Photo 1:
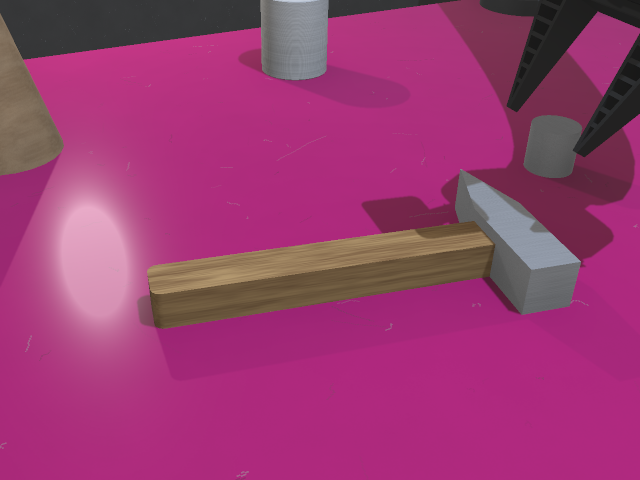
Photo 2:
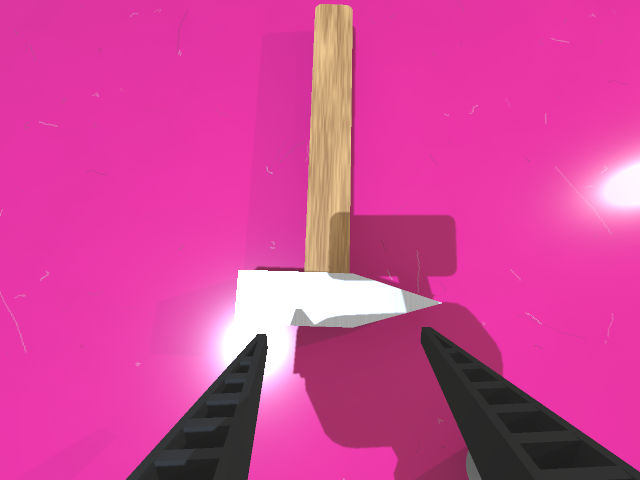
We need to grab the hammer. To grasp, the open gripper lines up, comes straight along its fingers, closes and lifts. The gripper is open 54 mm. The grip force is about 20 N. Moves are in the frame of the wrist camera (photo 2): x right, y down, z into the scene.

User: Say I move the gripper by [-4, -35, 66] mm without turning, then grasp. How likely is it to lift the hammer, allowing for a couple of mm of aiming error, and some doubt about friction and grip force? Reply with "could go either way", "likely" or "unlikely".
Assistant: likely
